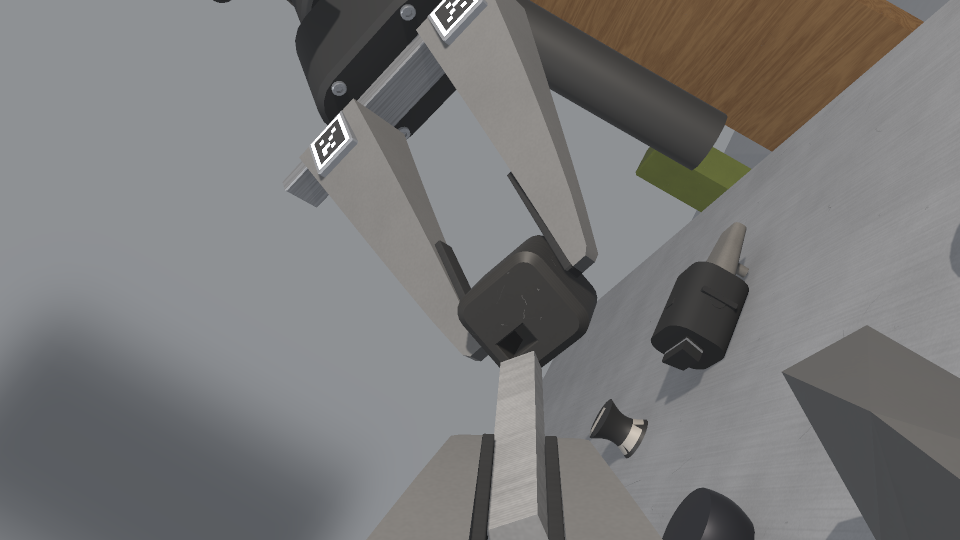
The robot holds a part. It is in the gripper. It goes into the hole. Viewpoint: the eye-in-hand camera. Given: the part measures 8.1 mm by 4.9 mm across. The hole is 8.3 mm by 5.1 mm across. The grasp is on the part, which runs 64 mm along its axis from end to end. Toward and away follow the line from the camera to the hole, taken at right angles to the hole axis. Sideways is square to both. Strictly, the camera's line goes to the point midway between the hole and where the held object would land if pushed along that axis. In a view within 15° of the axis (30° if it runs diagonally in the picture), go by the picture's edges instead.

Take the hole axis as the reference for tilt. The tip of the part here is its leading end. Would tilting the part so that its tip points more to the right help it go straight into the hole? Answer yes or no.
yes
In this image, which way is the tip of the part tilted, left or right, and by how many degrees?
Left, 10 degrees
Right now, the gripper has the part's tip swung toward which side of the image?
Left
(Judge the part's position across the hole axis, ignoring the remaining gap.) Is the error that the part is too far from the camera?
Yes
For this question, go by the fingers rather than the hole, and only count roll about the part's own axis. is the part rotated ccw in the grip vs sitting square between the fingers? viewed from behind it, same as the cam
yes
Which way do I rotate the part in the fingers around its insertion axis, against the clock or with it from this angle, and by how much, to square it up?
With the clock, 23°
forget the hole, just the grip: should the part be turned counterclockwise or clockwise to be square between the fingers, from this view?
clockwise
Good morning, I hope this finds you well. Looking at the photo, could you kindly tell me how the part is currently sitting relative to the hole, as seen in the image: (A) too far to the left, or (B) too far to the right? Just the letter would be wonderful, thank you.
B
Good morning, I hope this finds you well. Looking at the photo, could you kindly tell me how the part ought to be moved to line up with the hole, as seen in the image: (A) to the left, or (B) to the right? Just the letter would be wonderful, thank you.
A
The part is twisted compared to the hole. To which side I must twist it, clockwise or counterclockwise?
Counterclockwise
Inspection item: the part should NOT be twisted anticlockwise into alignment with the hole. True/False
False
